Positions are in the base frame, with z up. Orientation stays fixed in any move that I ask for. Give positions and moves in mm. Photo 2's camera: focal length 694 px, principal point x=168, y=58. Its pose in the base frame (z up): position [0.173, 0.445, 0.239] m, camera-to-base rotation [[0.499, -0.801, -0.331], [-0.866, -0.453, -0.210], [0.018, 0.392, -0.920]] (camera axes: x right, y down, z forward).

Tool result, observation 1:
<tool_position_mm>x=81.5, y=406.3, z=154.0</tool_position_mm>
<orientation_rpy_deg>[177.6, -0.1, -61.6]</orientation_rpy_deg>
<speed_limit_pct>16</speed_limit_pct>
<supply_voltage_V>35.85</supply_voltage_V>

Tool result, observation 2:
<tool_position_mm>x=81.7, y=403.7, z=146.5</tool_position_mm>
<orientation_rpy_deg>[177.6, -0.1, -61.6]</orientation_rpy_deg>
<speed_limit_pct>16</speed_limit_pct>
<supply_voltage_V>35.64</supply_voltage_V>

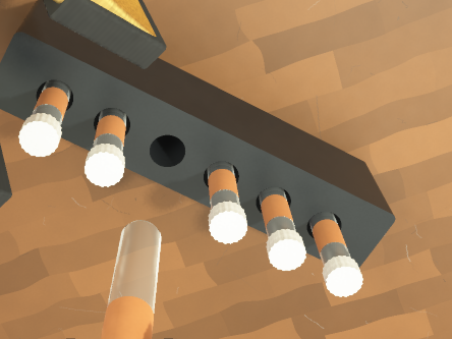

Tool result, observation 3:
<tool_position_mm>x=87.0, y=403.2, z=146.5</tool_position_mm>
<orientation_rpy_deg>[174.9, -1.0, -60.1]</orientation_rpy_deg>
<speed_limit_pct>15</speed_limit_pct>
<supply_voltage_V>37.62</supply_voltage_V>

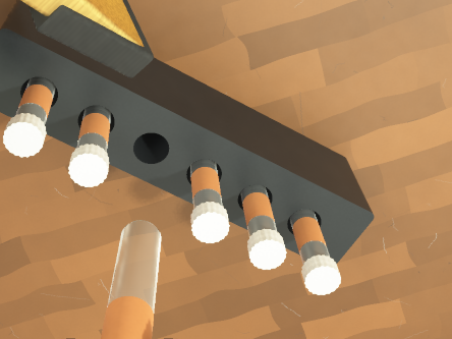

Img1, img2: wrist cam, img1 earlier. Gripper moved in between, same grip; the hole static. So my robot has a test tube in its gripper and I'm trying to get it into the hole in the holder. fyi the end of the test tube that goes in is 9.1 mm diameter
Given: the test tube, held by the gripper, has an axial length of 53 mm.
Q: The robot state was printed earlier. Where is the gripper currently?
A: x=87.0, y=403.2, z=146.5

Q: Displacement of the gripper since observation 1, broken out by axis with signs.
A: x=5.5, y=-3.1, z=-7.5

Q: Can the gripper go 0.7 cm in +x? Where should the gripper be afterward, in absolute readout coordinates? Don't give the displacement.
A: x=94.0, y=403.2, z=146.5

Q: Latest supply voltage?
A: 37.62 V
